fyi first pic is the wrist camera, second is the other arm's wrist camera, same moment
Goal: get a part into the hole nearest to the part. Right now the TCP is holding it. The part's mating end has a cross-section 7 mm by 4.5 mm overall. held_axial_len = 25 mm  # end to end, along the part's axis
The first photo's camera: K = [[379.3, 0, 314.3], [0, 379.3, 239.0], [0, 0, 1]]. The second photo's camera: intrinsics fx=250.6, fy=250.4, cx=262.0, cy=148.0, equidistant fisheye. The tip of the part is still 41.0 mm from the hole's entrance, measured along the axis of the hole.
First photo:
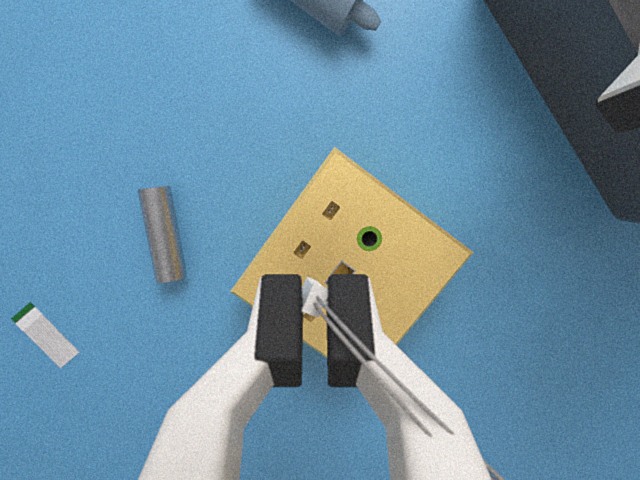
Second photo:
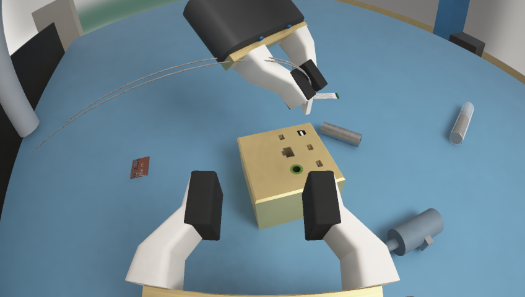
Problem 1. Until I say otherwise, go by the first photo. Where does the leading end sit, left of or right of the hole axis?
right
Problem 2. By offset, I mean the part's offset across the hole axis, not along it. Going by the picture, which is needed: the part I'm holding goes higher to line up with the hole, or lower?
higher
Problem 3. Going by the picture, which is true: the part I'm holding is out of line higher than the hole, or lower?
lower
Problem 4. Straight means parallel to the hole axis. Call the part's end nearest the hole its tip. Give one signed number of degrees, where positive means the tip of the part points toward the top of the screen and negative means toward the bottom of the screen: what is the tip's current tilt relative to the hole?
-10
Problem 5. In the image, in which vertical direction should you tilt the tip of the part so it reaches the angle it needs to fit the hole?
Up
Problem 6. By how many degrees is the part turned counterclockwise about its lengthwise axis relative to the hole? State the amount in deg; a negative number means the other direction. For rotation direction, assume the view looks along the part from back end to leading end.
12
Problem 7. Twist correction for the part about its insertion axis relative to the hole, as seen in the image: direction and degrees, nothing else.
clockwise 12°
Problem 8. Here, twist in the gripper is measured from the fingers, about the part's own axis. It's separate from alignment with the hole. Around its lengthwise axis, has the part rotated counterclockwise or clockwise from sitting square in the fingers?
clockwise
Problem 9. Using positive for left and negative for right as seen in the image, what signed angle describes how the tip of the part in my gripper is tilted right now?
6°
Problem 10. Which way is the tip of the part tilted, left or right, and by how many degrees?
Left, 6 degrees
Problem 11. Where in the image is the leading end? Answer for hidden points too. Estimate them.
[308, 288]
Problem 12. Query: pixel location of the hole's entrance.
[302, 249]
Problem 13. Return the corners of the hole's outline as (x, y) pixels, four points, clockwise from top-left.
[302, 239], [311, 246], [301, 259], [292, 253]
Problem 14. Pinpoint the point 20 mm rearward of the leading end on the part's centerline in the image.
[314, 297]
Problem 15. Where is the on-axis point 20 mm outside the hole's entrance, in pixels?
[300, 260]
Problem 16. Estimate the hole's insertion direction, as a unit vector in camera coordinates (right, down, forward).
[0.01, -0.18, 0.98]
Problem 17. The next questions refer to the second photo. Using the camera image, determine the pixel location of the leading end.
[305, 111]
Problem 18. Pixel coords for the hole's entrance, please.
[310, 147]
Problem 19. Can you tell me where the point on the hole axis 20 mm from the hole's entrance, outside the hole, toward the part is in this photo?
[311, 130]
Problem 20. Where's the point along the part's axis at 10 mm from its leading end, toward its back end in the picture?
[307, 103]
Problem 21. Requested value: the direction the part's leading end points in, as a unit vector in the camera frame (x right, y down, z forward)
[0.00, 0.57, 0.82]
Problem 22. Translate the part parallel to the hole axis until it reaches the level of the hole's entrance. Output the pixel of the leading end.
[303, 147]
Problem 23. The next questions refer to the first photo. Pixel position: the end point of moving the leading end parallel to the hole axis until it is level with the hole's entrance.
[310, 260]
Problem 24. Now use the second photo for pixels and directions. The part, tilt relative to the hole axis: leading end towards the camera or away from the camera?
away
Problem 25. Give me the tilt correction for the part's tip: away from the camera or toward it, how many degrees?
Toward the camera, 10°
